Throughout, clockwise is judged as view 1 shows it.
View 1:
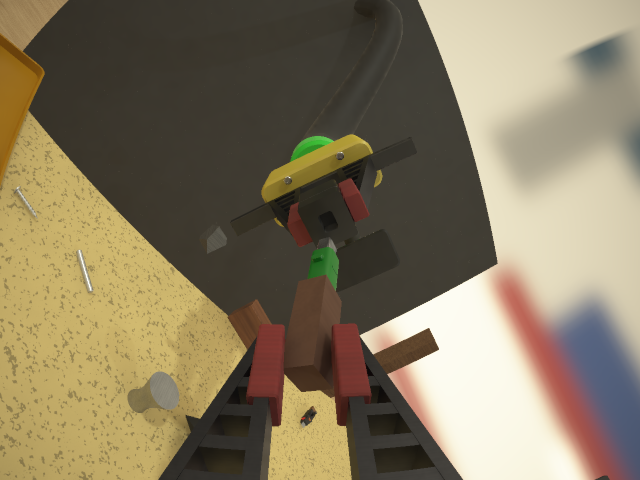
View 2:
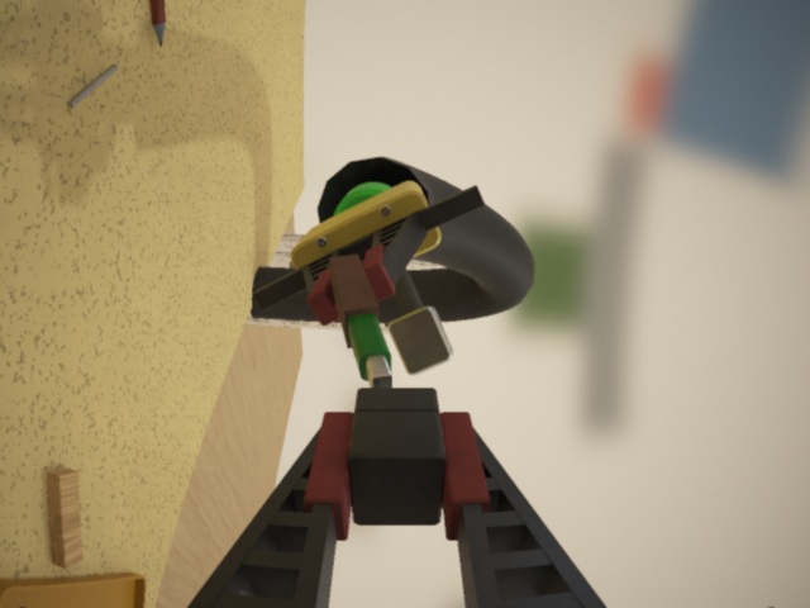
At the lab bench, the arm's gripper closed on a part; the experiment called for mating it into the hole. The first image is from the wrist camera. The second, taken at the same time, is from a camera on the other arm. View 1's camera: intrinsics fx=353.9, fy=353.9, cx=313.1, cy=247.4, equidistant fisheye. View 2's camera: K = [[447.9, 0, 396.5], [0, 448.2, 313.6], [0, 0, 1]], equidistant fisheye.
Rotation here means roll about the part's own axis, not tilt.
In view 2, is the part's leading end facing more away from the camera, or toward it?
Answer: toward
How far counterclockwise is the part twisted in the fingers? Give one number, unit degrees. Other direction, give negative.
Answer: 25
